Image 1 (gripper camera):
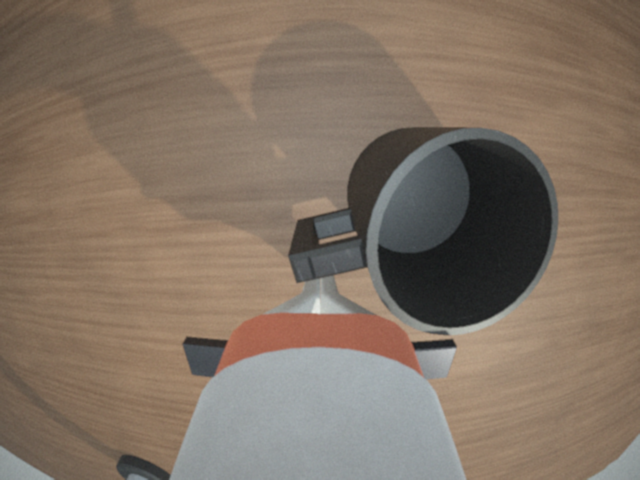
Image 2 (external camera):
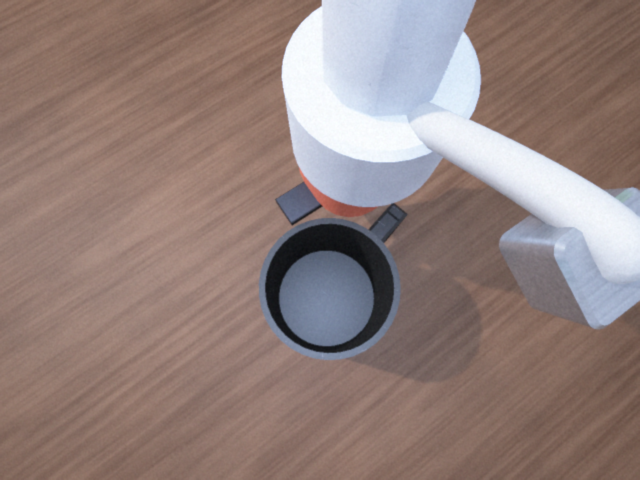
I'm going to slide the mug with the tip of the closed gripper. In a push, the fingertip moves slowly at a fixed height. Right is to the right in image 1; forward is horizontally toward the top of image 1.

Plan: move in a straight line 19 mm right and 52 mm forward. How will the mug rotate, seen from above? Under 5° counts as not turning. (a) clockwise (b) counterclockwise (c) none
a
